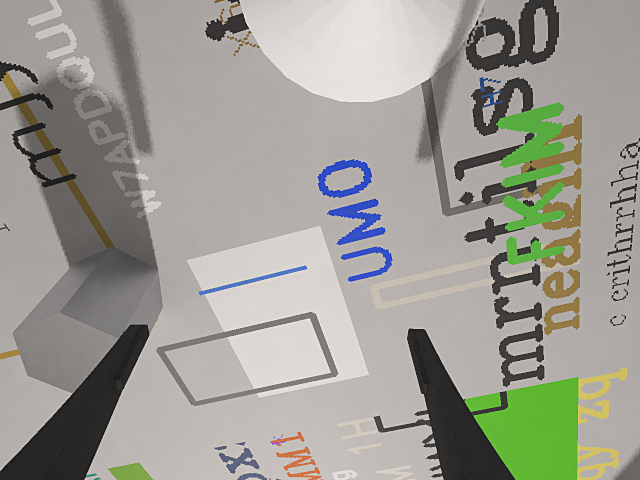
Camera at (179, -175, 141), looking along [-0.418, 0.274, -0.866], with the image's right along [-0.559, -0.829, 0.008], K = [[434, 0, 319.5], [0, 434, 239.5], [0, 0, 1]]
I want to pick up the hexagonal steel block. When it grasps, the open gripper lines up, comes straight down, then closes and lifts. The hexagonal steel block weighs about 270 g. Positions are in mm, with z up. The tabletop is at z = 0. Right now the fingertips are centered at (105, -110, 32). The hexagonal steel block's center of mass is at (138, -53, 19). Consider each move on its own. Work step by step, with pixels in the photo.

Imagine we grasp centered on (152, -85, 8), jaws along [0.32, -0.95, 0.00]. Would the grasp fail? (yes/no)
Open fingertips: (95, 309) and (207, 136)
Their height above the table: 8 mm
Way in: a finger hits the hexagonal steel block at (60, 370).
Answer: yes

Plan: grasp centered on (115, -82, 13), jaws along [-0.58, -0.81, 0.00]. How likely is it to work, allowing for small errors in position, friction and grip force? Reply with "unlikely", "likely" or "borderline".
Open fingertips: (93, 311) and (322, 315)
Their height above the table: 13 mm
Way in: a finger hits the hexagonal steel block at (59, 366).
Answer: unlikely

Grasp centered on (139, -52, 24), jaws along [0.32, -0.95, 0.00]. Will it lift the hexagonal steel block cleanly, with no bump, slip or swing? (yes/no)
Open fingertips: (44, 394) and (142, 244)
Their height above the table: 24 mm
Way in: clear.
The fingers overlap it by 14 mm from their tips.
Width at the pads: 31 mm
Once gripped, the pads press on it head-on.
Weight: about 270 g
Center of mass: (98, 318), 1 mm horizontally from the middle of where it's gripped
The pads can hold that.
Answer: yes

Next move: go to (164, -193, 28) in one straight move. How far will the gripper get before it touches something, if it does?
Path of the gripper's tip: (279, 331) to (418, 1)
Height above the table: 32 mm to 28 mm
Nothing is in the way.
Answer: All the way

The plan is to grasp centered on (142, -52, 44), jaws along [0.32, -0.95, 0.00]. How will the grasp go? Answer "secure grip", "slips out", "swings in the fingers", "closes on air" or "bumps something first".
Open fingertips: (6, 435) and (110, 272)
Their height above the table: 44 mm
Way in: clear.
Between the pads: nothing. They close 6 mm short of it.
Answer: closes on air
